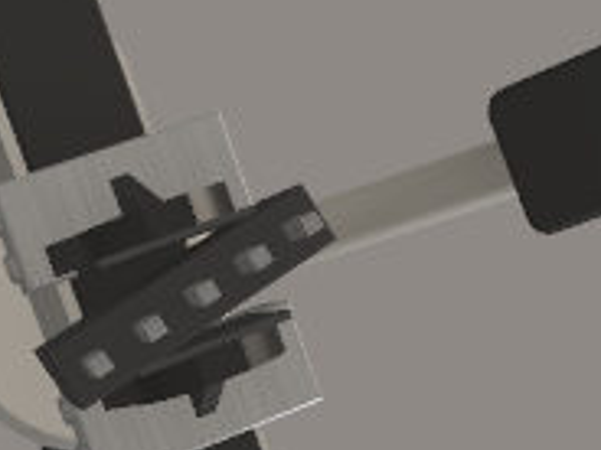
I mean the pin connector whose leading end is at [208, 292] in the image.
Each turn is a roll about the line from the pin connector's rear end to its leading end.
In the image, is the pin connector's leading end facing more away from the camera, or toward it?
Toward
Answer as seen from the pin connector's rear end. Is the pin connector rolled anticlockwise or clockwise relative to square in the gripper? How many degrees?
13 degrees clockwise
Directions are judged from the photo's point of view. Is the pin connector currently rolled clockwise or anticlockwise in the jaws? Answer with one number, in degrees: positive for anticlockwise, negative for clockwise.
13
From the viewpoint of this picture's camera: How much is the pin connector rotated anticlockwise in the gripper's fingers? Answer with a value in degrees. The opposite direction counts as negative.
13
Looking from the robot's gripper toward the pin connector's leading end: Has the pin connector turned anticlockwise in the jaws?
No
